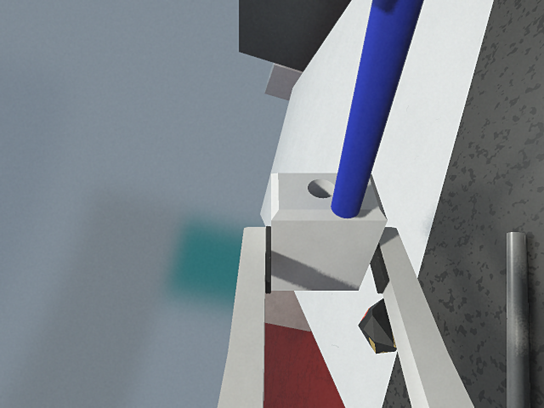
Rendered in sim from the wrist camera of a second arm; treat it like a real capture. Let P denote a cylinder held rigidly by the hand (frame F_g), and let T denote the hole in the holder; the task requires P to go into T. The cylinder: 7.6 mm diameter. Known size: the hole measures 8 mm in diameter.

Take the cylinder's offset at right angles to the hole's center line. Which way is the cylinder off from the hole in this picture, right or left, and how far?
Right, 7.3 mm

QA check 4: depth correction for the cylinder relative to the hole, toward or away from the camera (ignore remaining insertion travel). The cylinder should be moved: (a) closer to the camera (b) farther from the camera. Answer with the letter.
b

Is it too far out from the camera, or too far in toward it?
Too far in toward the camera, 7.2 mm.

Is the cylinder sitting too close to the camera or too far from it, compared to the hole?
Too close
